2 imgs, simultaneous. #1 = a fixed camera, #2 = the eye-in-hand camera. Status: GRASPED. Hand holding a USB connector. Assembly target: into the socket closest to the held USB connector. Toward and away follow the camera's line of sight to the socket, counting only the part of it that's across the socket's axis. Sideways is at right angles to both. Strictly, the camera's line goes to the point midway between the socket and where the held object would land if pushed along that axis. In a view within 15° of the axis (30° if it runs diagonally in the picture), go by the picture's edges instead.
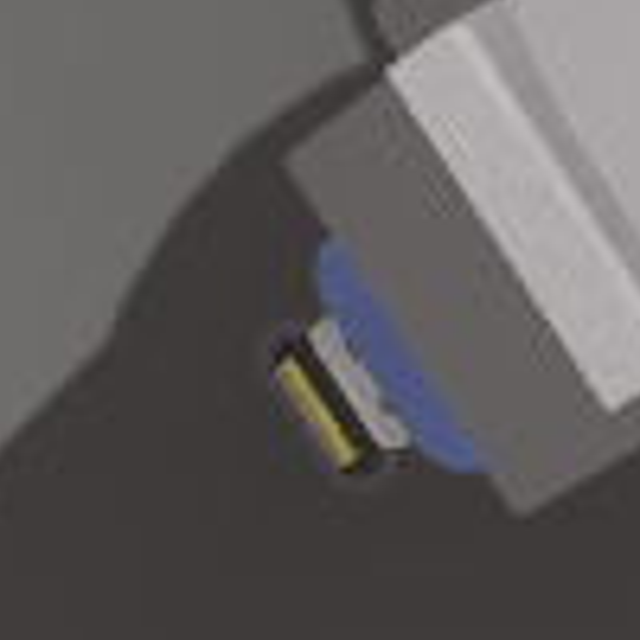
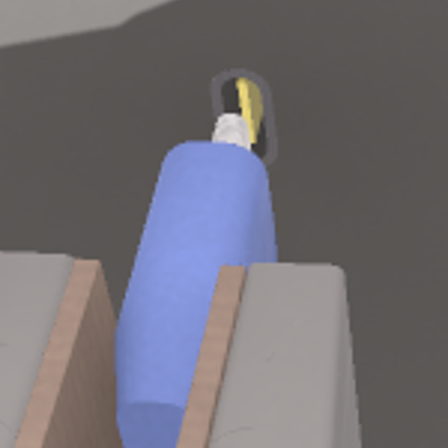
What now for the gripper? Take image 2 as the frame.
It's lined up and straight, so guide it straight in.
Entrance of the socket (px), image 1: [326, 406]
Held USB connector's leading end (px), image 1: [358, 385]
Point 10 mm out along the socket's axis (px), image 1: [411, 349]
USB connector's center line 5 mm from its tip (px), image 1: [401, 356]
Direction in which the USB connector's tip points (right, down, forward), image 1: [-0.63, 0.36, 0.68]
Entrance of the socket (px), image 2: [244, 120]
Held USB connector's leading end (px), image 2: [237, 150]
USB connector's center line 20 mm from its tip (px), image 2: [194, 330]
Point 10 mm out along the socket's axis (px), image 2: [224, 201]
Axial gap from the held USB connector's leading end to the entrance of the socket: 3.8 mm
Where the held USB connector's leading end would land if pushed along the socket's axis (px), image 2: [244, 120]
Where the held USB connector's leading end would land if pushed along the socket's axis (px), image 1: [326, 406]
